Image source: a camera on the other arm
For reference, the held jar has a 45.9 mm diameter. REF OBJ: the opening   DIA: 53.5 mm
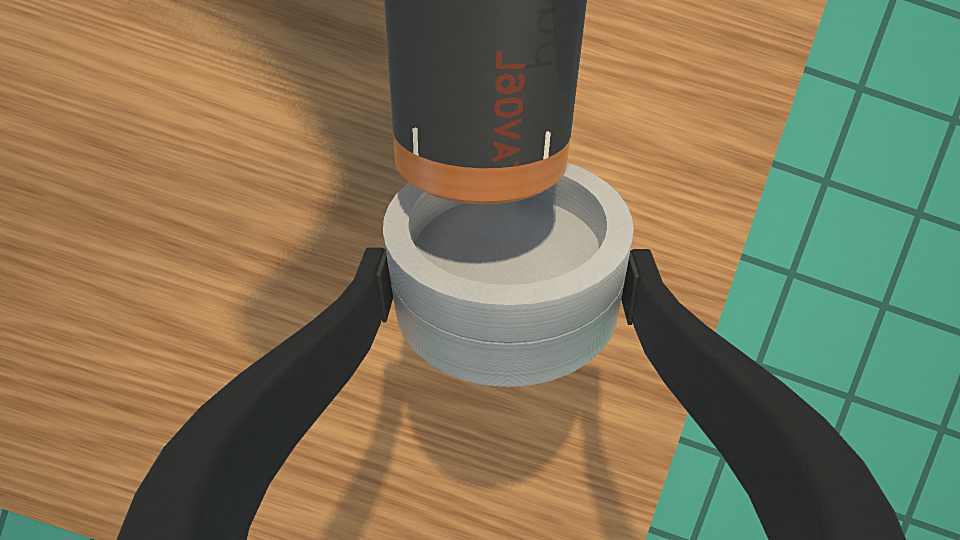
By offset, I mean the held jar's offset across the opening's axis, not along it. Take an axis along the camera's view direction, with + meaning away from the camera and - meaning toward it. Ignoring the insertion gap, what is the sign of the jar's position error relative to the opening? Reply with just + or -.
+
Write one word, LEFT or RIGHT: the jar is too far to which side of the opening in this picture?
LEFT
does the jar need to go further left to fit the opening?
no
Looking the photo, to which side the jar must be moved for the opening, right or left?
Right
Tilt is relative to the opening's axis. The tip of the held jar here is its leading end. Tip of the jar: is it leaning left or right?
Left.
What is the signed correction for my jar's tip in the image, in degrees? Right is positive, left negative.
2°
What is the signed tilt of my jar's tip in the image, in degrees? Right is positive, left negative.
-2°
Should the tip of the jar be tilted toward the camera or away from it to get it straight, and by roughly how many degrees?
Away from the camera, 5°
